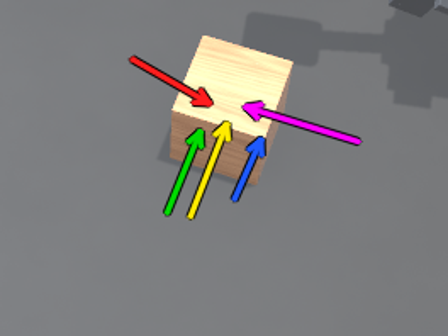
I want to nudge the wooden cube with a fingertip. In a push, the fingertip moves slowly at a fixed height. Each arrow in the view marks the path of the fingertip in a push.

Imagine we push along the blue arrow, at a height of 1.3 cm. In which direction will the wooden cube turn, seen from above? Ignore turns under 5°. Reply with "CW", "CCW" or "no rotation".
CCW
